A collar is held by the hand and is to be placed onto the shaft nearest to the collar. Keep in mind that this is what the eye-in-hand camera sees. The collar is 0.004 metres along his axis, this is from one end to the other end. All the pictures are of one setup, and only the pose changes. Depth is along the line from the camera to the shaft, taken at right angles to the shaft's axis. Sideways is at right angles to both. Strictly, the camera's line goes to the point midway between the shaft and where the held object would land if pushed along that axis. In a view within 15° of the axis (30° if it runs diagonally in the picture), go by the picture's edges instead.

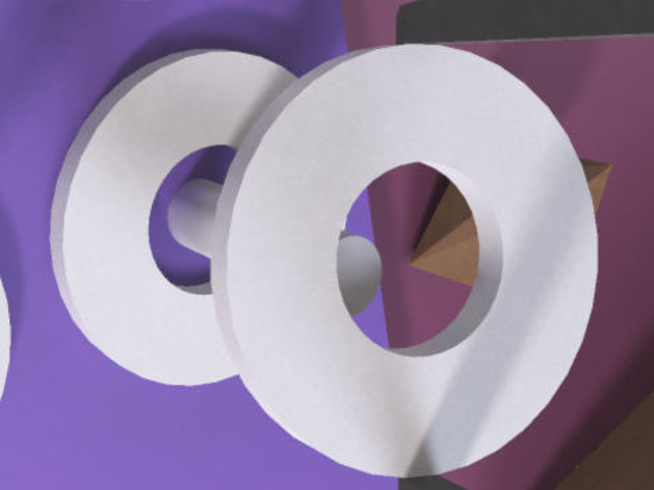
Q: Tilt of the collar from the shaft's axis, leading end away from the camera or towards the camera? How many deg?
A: Away, 10.9°

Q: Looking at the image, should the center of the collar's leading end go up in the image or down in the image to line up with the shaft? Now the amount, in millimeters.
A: Down, 4.8 mm

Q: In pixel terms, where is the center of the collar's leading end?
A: (399, 253)

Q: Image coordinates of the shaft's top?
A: (349, 277)

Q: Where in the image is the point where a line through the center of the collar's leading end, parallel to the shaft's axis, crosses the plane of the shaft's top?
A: (362, 239)

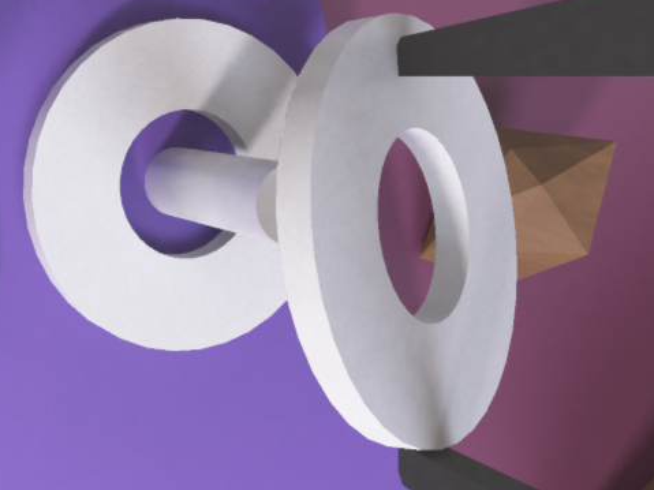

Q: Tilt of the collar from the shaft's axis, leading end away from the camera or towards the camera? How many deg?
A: Towards, 24.9°

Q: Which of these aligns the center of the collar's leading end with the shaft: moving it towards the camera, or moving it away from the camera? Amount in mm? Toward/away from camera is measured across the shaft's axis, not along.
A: Towards, 6.3 mm

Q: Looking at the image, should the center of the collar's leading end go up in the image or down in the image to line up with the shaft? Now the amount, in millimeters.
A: Up, 0.2 mm

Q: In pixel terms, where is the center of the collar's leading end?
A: (391, 225)

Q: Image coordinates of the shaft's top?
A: (292, 204)

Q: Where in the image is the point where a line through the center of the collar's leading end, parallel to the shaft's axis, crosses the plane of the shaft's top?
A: (335, 214)
